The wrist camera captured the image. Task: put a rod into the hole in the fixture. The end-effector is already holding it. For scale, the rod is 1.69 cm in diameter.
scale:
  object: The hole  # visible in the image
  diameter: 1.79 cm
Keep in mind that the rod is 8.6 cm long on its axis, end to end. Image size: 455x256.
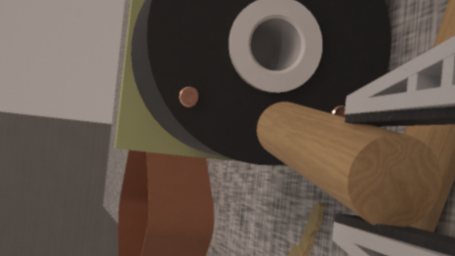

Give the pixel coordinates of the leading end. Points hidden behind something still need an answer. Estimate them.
(284, 129)
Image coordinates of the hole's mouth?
(277, 44)
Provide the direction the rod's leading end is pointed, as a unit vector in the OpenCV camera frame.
[-0.06, -0.12, 0.99]
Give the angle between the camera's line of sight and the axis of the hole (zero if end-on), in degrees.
19 degrees
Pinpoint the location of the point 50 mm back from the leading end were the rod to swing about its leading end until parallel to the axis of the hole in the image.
(355, 132)
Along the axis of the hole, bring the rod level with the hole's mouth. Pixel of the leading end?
(265, 128)
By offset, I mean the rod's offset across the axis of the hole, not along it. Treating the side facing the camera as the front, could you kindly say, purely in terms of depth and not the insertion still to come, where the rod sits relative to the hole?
In front of it
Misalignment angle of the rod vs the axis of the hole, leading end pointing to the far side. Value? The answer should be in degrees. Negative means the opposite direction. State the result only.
7
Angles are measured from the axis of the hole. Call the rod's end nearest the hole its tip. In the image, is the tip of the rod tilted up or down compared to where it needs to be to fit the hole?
up
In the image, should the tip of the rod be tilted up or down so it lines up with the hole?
down
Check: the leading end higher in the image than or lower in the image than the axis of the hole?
lower
